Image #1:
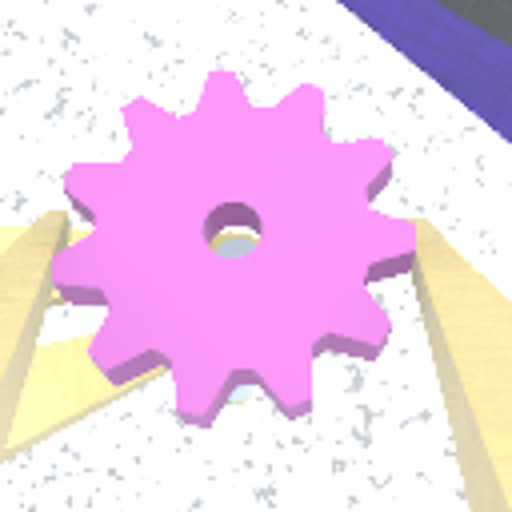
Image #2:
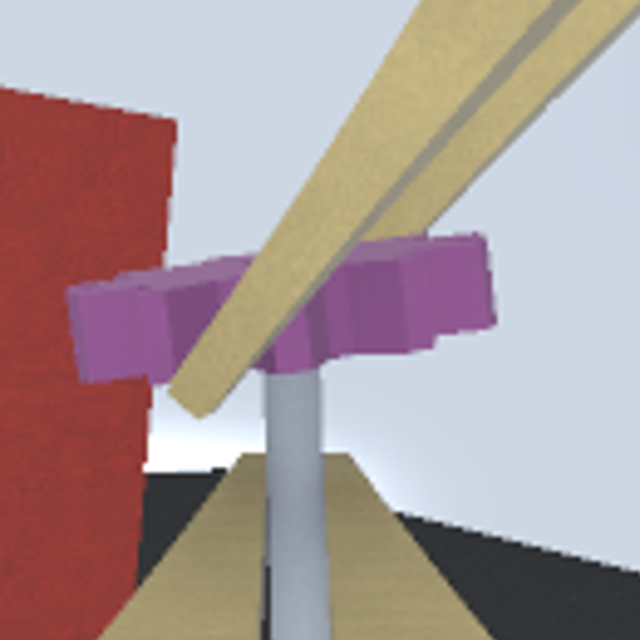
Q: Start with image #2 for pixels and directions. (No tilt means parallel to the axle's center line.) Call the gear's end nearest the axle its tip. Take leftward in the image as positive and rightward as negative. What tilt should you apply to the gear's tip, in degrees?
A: 6°

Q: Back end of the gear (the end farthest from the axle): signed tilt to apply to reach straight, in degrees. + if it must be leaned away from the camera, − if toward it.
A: 3°

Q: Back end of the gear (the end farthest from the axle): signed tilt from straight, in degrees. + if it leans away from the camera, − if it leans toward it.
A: -3°

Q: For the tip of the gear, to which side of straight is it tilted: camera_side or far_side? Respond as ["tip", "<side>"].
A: ["tip", "far_side"]
